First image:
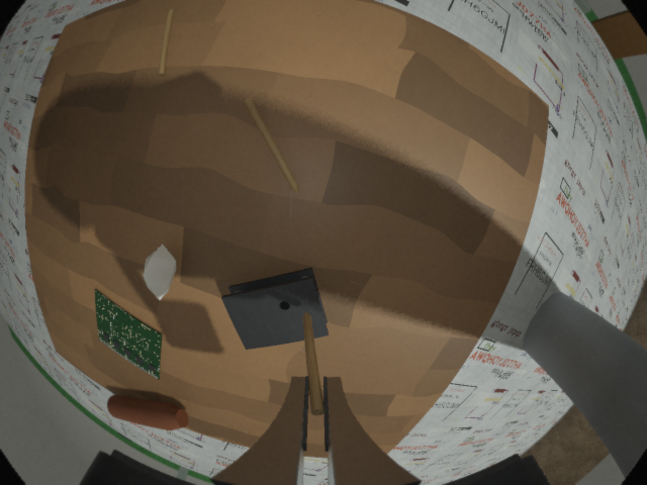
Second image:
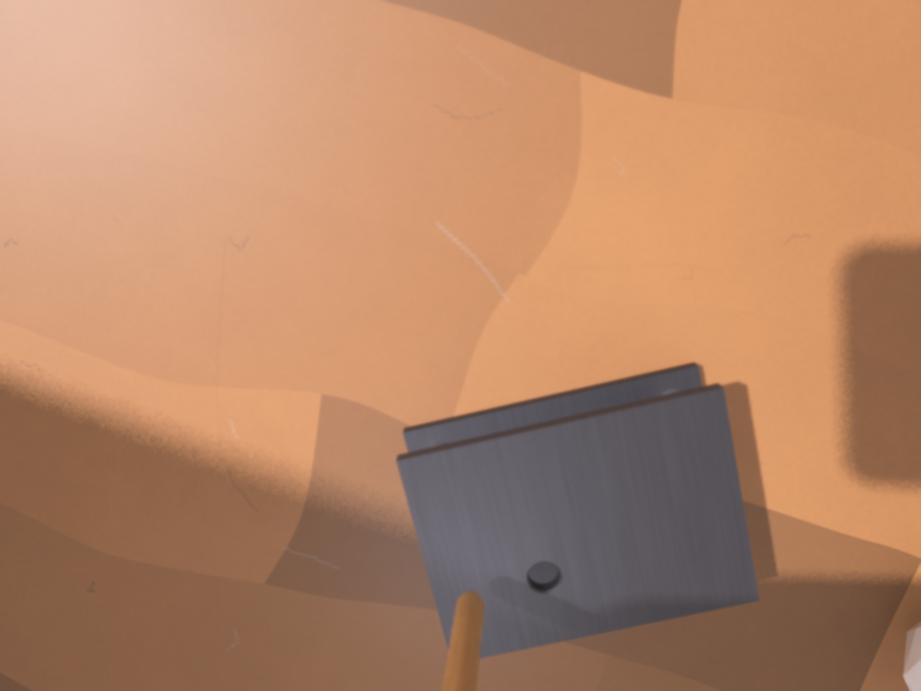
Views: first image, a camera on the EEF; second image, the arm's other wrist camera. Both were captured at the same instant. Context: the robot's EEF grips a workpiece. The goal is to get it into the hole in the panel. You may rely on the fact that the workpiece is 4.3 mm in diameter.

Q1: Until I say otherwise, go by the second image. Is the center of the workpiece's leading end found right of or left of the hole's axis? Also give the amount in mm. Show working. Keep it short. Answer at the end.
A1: Leading end at (471, 596), hole at (544, 577)
Gap along the axis ≈ 7.0 mm
Pushed straight in, it lands at (471, 573)
Its miss has a component of 72.3 px left
Scale that way ≈ 6.03 px/mm
Offset = 72.3 / 6.03 = 12.0 mm
So: Left, 12.0 mm
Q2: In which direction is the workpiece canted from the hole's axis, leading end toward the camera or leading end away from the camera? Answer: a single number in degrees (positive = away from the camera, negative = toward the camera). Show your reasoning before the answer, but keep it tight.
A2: Leading end at (471, 596)
20 mm back along its center line: (461, 673)
If it were straight, that would be at (472, 680)
The difference has a component of 7.3 px toward the camera
At about 6.67 px/mm, that's 7.3 / 6.67 = 1.1 mm
Its tail end leans asin(1.1 / 20) = 3° that way, so its leading end points away from the camera
So: 3
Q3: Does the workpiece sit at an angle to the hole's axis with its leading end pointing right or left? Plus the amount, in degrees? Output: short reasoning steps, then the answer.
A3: Leading end at (471, 596)
20 mm back along its center line: (461, 673)
If it were straight, that would be at (472, 680)
The difference has a component of 10.5 px left
At about 7.6 px/mm, that's 10.5 / 7.6 = 1.4 mm
Its tail end leans asin(1.4 / 20) = 4° that way, so its leading end points right
So: Right, 4 deg
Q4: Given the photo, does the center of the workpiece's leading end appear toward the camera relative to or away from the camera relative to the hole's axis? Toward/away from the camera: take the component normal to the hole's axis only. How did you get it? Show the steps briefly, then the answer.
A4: The second image: leading end at (471, 596), hole at (544, 577)
The first image: leading end at (306, 314), hole at (284, 306)
Let g be the gap along the axis, d the offset away from the second image's camera, and s the offset to the right in the second image
s ≈ -12.0 mm
In the second image it looks 1.0 mm out along the axis: 0.51 g + 0.86 d + 0.08 s = 1.0
In the first image it looks 1.8 mm out along the axis: 0.52 g - 0.81 d + 0.29 s = 1.8
Solving: g = 7.1 mm, d = -1.9 mm
So: Toward
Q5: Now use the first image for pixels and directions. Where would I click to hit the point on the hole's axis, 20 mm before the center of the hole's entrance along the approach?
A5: (280, 327)
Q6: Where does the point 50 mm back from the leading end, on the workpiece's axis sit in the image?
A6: (315, 392)
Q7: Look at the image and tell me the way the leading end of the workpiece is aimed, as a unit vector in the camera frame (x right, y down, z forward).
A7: [-0.12, -0.30, 0.95]
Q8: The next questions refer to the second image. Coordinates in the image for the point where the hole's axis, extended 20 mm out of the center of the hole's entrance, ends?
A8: (558, 652)
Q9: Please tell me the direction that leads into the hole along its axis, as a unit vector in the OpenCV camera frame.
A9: [0.01, -0.23, 0.97]
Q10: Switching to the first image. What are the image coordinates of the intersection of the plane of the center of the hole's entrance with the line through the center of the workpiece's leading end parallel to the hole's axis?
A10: (306, 307)
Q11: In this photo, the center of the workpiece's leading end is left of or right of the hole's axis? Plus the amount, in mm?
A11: Right, 12.1 mm
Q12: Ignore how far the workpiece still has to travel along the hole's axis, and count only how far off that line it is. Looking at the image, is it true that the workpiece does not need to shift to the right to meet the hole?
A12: Yes
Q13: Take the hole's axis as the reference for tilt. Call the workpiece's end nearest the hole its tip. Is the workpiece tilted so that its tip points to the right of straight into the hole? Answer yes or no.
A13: no
